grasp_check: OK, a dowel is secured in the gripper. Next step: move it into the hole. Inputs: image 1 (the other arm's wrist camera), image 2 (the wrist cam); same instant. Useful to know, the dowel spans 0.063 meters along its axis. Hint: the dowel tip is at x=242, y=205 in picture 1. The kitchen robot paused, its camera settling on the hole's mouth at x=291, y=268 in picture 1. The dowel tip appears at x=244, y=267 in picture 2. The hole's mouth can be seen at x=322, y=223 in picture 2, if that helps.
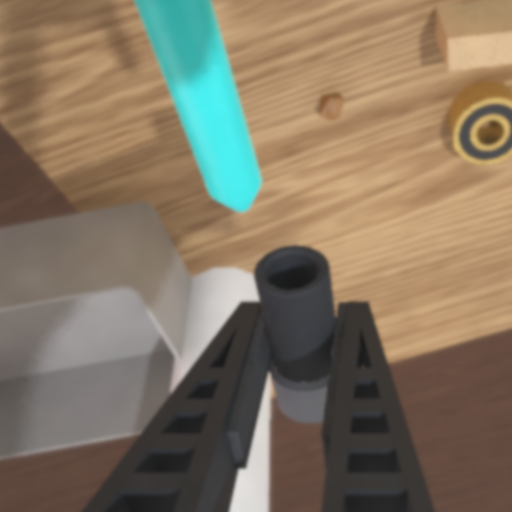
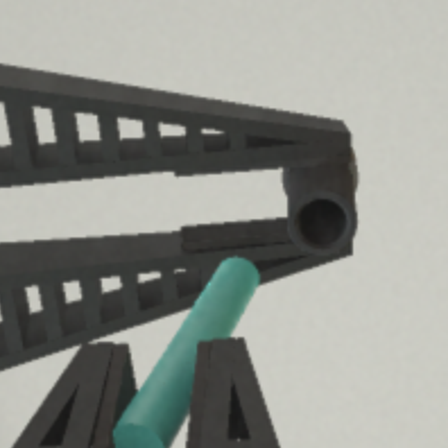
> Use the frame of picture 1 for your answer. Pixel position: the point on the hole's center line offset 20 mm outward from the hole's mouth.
x=276, y=185
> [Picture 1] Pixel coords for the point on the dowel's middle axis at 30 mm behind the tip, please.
x=182, y=25
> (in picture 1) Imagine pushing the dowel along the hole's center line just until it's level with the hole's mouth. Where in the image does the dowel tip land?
x=269, y=324
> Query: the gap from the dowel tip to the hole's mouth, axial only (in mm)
27 mm
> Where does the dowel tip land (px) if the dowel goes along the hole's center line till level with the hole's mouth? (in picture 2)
x=250, y=215
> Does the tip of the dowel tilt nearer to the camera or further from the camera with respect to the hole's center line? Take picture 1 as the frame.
further
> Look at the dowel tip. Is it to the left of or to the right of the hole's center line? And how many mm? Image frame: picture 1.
left, 6 mm
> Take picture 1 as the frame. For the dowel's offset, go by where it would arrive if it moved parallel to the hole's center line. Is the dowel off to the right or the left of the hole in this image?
The left
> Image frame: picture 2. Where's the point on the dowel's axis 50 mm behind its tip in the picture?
x=164, y=401
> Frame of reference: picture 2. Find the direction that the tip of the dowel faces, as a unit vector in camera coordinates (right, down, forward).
[0.16, -0.49, 0.86]
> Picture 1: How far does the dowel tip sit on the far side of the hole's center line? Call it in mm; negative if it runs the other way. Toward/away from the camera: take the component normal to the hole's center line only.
-14
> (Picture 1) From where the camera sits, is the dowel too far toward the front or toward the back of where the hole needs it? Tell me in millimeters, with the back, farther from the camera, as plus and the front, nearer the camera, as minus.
-14 mm
